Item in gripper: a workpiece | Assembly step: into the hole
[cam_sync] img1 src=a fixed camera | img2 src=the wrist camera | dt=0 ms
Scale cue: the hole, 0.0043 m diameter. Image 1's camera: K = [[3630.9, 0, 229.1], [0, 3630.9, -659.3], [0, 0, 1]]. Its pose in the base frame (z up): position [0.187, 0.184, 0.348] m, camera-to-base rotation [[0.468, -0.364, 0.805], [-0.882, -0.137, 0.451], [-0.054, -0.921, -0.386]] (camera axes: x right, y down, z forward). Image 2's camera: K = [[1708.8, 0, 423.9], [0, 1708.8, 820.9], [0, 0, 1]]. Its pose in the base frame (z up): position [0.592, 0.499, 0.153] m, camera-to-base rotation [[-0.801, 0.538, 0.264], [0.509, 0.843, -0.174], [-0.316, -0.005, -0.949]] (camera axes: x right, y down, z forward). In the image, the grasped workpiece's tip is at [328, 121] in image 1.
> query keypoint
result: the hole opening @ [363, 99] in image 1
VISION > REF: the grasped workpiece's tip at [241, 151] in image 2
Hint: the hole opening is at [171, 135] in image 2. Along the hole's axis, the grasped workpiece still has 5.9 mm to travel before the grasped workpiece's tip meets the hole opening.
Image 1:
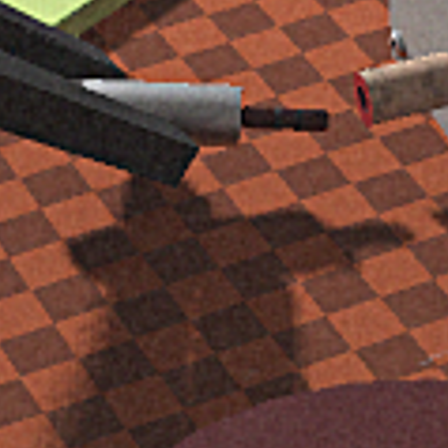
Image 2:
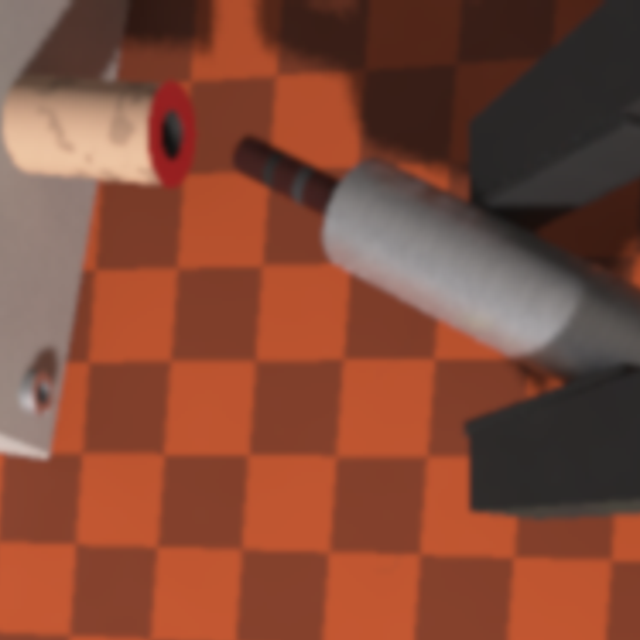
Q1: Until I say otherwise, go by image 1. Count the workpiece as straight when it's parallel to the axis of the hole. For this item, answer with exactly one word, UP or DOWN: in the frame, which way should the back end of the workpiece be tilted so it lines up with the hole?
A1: DOWN

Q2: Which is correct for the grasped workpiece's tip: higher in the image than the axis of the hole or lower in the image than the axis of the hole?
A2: lower

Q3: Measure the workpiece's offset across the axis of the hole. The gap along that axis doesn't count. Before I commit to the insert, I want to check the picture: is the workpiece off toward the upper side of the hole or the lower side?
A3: It's off toward the lower side in the picture.

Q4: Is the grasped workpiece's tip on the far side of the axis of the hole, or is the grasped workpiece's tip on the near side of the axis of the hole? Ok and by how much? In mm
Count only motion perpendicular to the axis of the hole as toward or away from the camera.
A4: 1.6 mm to the far side

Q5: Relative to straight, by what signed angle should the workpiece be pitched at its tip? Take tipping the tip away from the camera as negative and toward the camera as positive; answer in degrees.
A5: -14°

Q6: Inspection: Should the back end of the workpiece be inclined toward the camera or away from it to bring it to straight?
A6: The back end should be inclined 14° toward the camera.
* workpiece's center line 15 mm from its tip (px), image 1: [234, 116]
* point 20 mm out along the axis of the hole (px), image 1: [243, 127]
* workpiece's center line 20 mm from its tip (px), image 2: [412, 239]
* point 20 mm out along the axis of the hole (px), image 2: [375, 151]
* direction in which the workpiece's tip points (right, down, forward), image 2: [-0.78, -0.52, 0.35]
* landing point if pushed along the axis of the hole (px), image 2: [184, 147]
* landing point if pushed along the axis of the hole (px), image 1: [363, 112]
